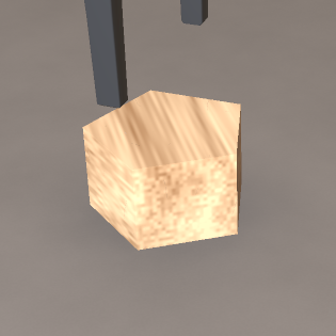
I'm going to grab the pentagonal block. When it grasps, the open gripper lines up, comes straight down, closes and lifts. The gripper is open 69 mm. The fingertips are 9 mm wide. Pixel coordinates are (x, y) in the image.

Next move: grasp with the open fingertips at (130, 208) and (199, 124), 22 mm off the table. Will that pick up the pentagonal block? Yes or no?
Yes
